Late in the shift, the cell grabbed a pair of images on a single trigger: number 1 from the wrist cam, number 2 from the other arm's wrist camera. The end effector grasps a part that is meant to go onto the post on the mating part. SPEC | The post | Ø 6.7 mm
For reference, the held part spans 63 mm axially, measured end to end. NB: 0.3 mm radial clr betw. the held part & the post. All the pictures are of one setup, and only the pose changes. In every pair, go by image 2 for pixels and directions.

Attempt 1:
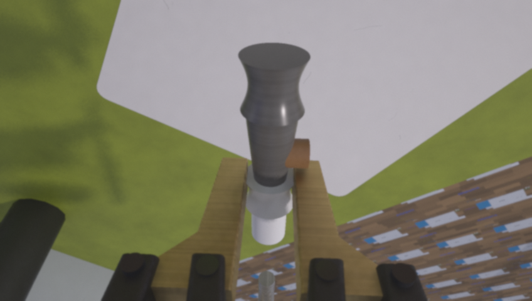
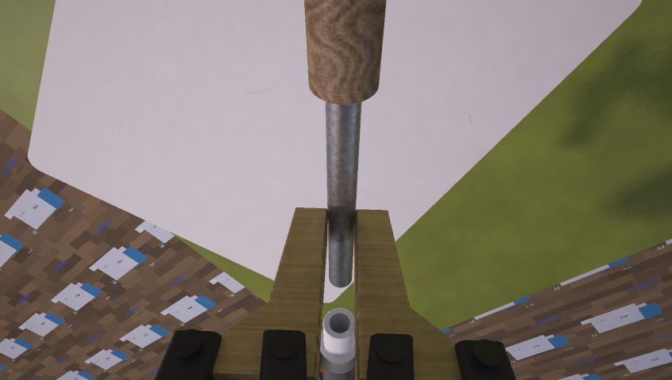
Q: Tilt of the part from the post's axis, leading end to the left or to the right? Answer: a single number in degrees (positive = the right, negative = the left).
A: 0
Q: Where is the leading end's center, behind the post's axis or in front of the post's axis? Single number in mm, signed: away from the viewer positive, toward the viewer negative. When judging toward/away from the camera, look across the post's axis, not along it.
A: 0.0
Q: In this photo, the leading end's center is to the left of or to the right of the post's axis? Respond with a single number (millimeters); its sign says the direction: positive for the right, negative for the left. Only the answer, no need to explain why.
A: 0.0
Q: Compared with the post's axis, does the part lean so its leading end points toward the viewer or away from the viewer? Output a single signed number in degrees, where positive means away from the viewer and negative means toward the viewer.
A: 0
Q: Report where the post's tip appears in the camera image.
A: (340,277)

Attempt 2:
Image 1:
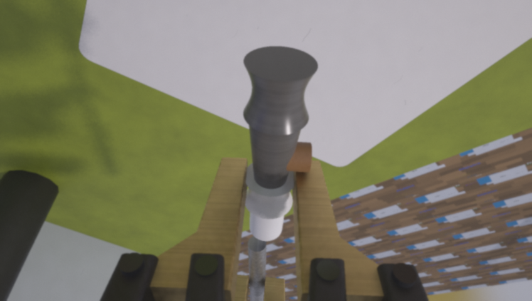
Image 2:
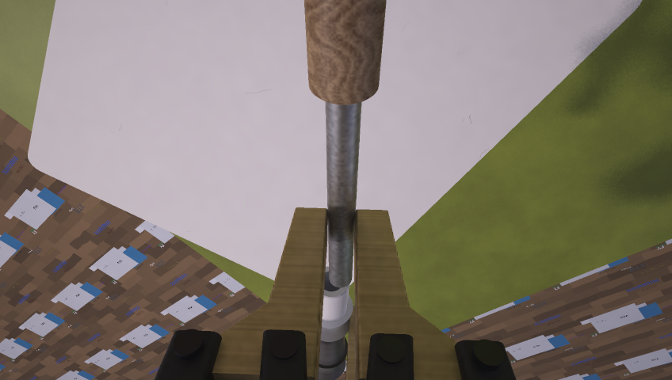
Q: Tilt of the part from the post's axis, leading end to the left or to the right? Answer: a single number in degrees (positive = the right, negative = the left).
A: 2
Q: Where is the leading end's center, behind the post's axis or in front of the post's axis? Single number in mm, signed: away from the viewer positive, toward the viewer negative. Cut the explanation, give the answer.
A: 2.7
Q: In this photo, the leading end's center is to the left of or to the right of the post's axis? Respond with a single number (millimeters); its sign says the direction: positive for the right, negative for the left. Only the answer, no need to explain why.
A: -2.7
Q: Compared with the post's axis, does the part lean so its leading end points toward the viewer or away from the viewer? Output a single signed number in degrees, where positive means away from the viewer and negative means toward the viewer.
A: 0
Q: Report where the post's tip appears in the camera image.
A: (340,277)

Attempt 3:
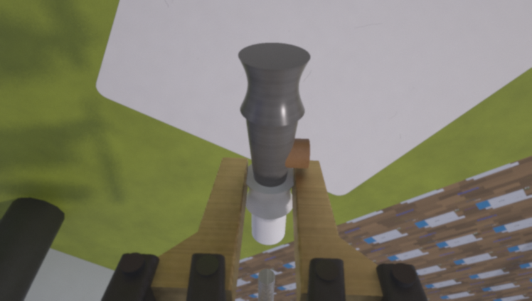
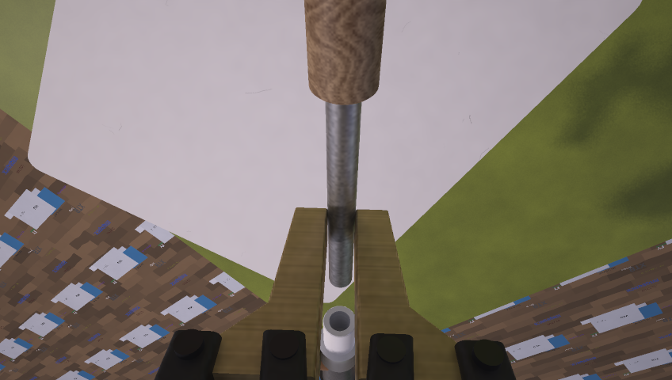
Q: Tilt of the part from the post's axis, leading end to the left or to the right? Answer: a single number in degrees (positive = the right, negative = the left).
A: 0
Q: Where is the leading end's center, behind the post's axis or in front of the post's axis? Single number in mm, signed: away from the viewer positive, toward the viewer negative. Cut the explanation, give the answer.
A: 0.0
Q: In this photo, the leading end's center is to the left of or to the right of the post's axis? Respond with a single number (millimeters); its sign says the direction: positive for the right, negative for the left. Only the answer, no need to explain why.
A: 0.0
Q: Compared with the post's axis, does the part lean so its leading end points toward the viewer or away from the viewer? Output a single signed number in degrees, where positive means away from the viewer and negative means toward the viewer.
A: 0
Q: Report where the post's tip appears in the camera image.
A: (340,277)

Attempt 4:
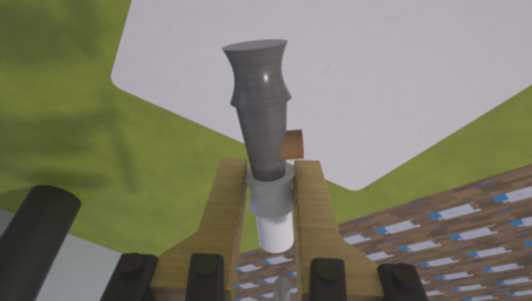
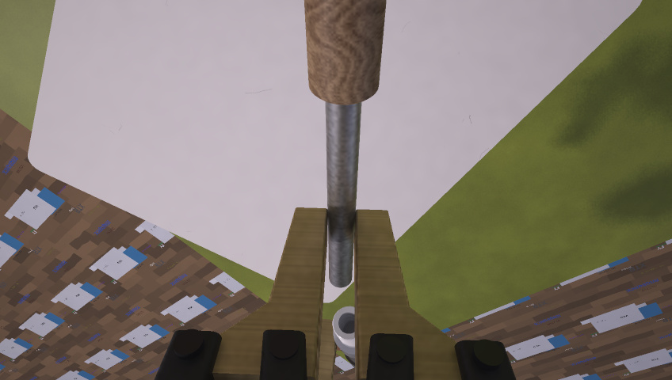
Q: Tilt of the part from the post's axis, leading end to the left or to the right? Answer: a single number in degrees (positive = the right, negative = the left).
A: -8
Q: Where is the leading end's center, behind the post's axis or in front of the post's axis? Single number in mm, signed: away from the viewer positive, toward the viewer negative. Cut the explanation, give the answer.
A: -0.2
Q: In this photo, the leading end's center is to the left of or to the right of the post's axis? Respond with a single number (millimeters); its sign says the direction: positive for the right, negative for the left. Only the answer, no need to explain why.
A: 3.1
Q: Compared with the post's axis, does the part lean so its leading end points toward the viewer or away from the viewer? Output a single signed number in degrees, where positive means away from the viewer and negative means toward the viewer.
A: -14
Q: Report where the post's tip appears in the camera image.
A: (340,277)
